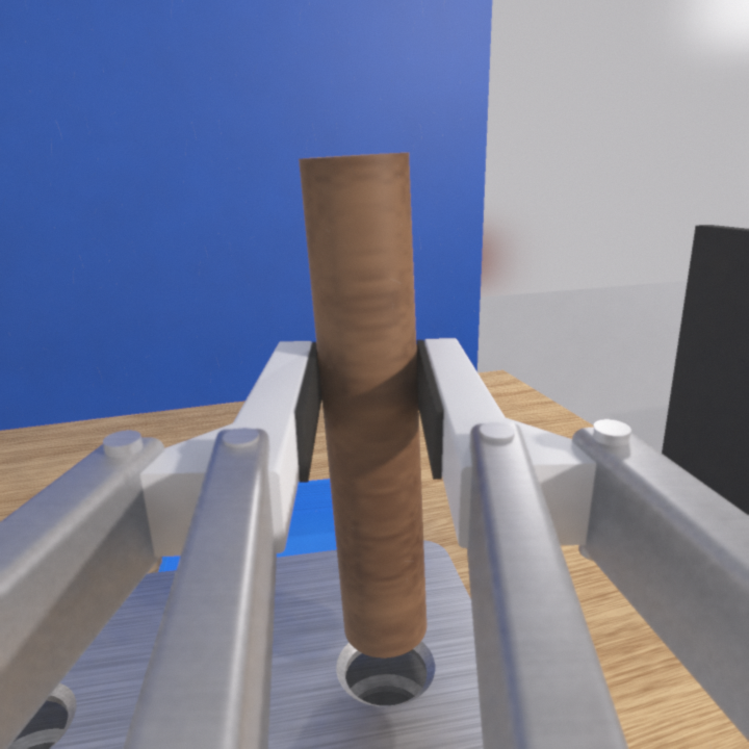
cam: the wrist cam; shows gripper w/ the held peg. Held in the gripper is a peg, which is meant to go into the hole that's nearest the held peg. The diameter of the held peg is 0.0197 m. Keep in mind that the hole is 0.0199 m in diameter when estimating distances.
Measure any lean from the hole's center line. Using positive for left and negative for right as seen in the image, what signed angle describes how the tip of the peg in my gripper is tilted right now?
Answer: -2.5°
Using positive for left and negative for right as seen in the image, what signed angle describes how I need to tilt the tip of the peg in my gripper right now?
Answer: 2.5°
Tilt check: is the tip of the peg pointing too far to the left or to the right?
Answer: right
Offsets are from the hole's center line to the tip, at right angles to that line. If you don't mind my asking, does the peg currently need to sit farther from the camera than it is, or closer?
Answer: closer
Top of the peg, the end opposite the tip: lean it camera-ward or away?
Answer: Away
